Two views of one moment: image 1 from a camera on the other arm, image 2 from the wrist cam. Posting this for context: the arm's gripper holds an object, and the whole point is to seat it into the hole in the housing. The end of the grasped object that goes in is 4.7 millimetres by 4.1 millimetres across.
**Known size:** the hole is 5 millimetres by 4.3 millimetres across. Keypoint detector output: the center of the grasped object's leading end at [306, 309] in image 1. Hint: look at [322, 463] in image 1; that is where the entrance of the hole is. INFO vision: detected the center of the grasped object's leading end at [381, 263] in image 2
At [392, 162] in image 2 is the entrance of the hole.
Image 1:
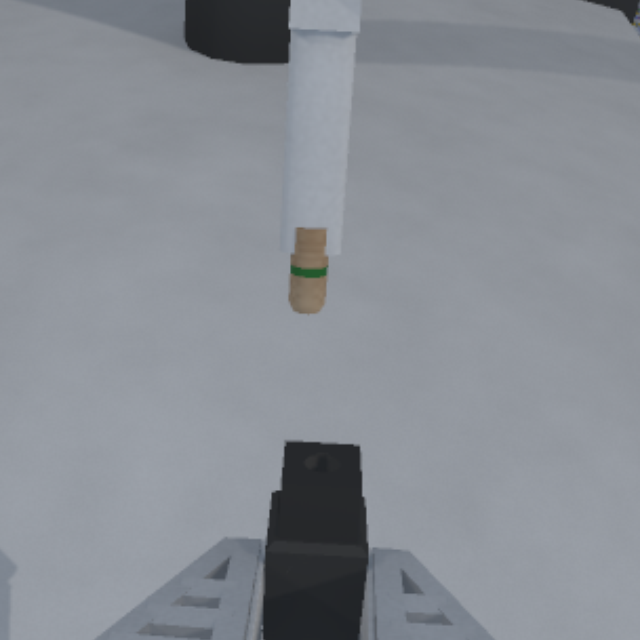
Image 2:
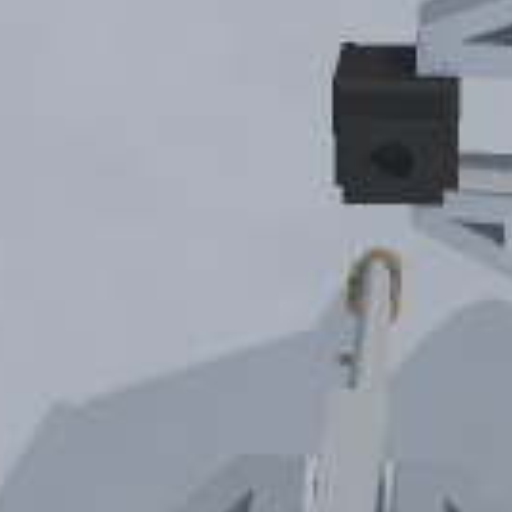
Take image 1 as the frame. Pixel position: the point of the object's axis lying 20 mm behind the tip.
[317, 132]
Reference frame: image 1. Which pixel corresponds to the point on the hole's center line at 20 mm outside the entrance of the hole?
[333, 307]
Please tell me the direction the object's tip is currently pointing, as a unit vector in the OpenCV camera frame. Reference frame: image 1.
[-0.06, 0.82, 0.56]
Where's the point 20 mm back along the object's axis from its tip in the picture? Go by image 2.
[368, 362]
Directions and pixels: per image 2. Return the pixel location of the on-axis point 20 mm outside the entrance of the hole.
[383, 236]
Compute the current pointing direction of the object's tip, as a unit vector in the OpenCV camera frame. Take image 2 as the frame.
[0.09, -0.53, 0.84]
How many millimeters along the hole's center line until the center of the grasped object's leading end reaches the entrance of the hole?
19.4 mm
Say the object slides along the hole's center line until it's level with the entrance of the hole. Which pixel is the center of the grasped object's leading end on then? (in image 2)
[390, 188]
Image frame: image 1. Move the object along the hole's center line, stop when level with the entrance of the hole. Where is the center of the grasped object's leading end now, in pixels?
[297, 461]
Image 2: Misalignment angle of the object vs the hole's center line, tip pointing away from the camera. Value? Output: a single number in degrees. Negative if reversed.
0.0
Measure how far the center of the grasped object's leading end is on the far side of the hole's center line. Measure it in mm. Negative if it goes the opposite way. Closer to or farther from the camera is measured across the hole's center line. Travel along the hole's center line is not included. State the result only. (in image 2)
3.0
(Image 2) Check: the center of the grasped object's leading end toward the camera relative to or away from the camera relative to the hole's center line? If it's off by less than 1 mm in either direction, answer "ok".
away
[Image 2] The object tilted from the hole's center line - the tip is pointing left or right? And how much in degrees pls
0.0°
